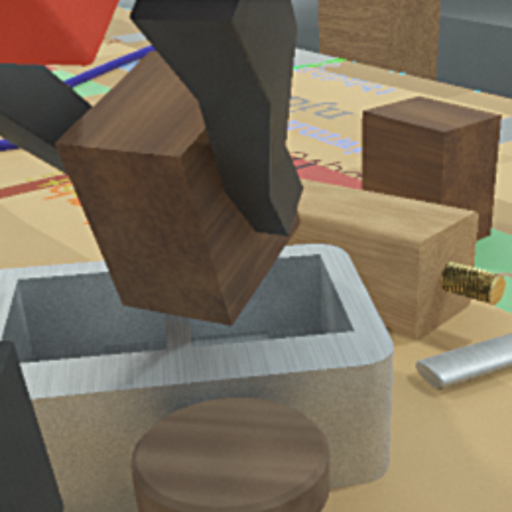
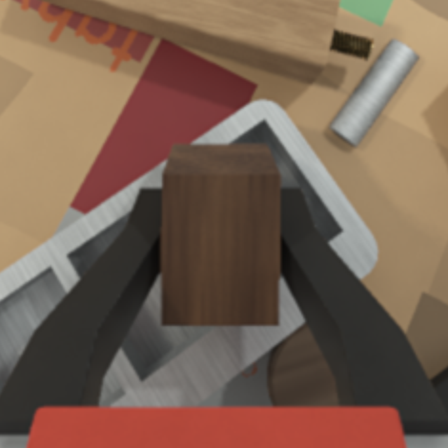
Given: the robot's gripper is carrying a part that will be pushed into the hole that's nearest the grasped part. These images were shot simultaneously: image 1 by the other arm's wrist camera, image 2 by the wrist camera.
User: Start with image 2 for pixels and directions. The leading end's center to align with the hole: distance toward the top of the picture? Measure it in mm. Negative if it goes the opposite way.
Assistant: -0.2
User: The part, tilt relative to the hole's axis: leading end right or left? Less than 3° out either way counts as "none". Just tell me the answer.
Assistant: none
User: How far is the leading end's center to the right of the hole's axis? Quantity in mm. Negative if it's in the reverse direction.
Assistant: -11.6
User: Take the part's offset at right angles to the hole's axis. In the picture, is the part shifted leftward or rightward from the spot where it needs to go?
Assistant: It's shifted leftward.
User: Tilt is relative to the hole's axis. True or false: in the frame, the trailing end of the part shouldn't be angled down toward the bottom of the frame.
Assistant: True
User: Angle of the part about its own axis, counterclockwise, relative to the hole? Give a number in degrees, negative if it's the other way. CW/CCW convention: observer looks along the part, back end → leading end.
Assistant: -34.6
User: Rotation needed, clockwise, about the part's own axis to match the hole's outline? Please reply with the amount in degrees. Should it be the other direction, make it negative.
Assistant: -34.6
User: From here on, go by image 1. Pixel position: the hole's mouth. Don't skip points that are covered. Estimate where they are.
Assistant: (262,295)
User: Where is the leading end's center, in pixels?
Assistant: (214,263)
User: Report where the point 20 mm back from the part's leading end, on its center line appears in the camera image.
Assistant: (190,186)
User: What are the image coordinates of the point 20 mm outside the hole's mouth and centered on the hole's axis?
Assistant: (258,206)
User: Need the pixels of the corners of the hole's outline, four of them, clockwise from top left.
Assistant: (183,265), (320,253), (355,331), (192,347)
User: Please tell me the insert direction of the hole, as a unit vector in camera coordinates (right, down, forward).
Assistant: [0.01, 0.86, 0.51]
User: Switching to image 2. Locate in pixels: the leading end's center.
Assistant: (219,203)
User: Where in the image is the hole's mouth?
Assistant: (259,205)
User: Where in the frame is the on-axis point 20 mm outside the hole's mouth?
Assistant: (266,202)
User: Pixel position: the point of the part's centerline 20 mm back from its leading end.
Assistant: (220,224)
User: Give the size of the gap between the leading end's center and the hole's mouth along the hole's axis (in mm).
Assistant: 5.4
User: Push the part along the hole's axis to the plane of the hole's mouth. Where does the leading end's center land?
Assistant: (219,204)
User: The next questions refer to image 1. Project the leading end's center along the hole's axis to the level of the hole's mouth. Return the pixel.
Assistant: (216,286)
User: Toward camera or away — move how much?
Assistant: 6.1 mm toward the camera.
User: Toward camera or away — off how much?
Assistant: 6.1 mm away from the camera.
